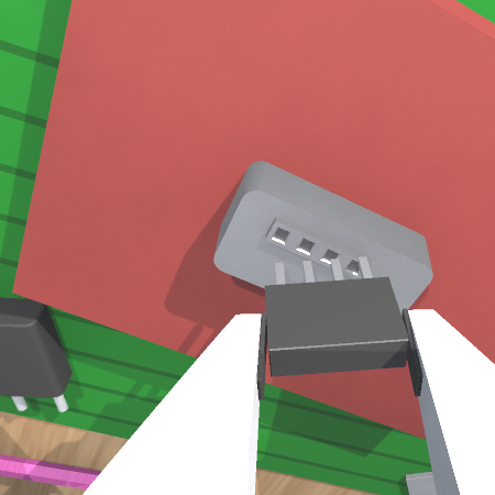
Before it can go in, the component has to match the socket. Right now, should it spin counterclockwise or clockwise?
clockwise
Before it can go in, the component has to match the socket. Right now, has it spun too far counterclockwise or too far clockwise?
counterclockwise
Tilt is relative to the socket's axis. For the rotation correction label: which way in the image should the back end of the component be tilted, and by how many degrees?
Left, 6°
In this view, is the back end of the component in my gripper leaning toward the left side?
No
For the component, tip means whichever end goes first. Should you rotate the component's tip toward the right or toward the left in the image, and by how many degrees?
Toward the right, 6°
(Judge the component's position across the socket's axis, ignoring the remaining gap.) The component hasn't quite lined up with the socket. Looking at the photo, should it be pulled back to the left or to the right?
It should be pulled back to the left.
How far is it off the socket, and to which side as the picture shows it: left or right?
0.6 mm to the right
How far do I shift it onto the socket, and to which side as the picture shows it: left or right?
0.6 mm to the left
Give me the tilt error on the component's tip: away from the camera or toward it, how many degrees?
Away from the camera, 2°
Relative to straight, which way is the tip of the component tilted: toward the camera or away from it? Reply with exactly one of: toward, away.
away
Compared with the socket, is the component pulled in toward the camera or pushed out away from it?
Pushed out
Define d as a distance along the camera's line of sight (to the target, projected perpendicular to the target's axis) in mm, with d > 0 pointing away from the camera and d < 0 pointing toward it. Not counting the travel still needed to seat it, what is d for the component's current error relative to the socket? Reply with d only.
1.6
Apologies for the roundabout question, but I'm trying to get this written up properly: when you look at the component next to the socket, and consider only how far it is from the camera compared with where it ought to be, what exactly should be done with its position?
Move it closer to the camera
